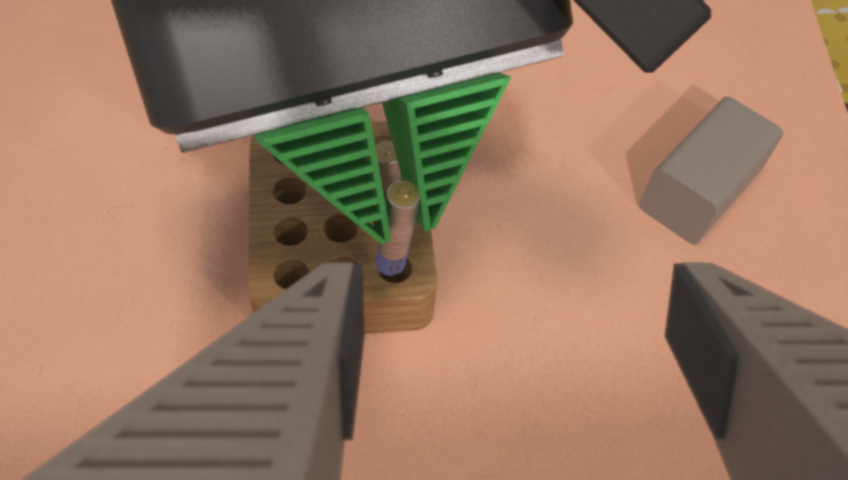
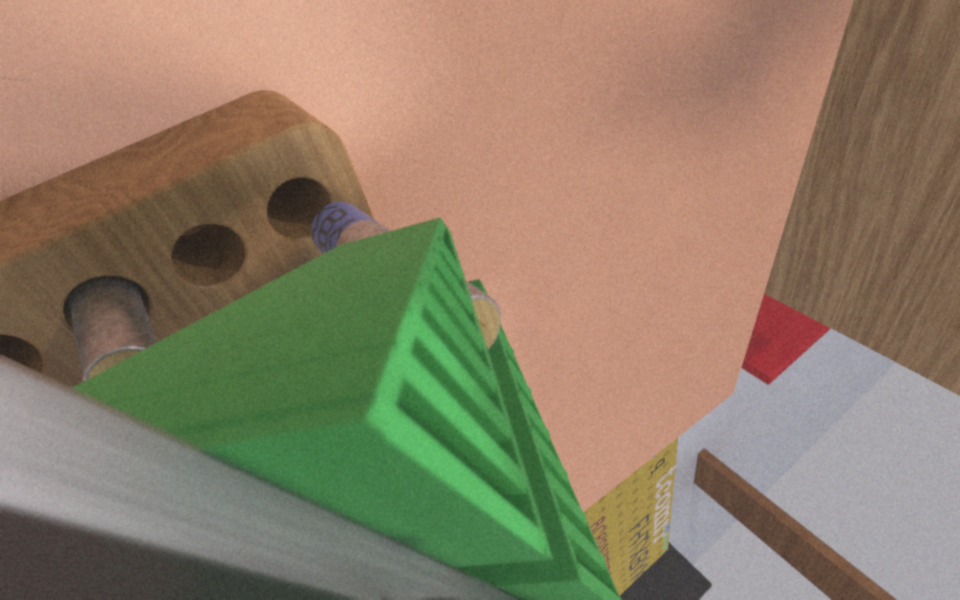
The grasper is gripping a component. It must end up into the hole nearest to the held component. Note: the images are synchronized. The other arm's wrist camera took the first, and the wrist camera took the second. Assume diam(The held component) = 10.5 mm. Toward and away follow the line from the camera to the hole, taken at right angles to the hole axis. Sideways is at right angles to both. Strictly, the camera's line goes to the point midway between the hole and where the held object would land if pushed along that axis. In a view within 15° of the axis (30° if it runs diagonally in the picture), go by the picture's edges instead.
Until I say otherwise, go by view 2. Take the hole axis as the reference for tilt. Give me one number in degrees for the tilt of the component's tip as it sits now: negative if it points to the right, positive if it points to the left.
+4°

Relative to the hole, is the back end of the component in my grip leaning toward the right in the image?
Yes

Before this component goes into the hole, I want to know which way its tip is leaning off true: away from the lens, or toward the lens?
Away from the lens

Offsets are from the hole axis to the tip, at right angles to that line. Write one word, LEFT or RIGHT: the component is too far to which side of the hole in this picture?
RIGHT

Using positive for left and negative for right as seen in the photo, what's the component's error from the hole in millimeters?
-2.5 mm

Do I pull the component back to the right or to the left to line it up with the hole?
left

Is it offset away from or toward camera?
Away

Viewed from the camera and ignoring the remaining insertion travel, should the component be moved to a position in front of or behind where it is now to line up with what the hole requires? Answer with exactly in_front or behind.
in_front

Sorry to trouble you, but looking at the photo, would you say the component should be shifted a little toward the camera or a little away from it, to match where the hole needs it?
toward
